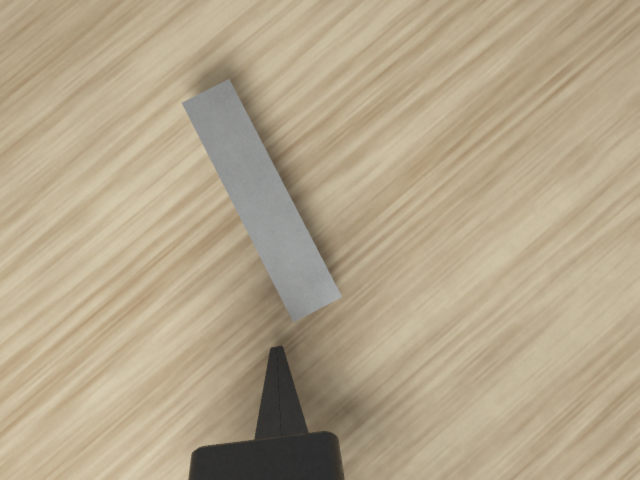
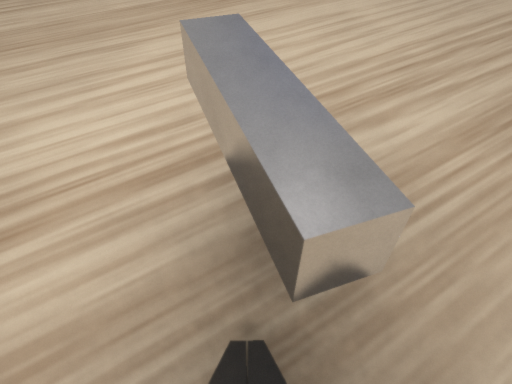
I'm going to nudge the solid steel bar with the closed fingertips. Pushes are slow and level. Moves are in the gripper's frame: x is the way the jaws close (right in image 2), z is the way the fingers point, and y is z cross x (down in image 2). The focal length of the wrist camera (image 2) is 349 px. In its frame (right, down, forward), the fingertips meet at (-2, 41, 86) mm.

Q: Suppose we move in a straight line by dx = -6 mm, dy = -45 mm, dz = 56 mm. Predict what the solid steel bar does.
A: It slides along with almost no turn.
